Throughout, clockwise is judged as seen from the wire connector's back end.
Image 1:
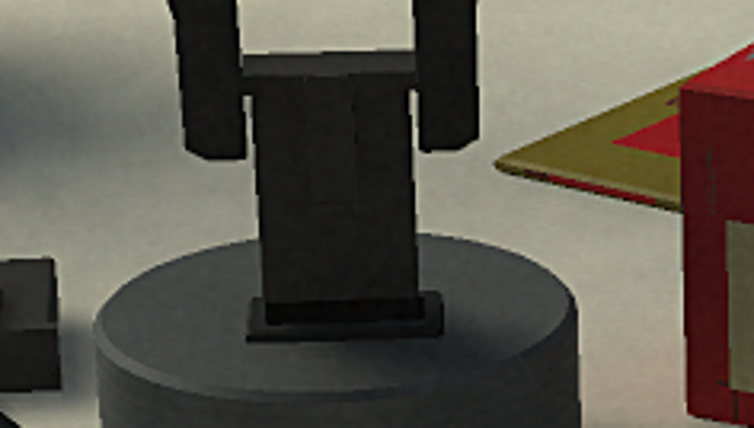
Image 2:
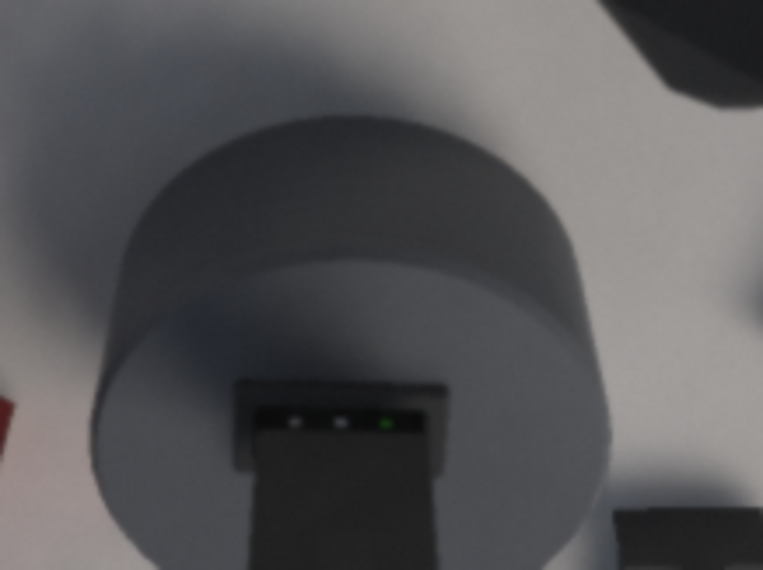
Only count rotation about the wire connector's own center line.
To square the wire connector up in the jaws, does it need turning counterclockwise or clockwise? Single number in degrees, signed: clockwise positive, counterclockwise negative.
-2
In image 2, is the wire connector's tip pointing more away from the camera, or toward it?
away
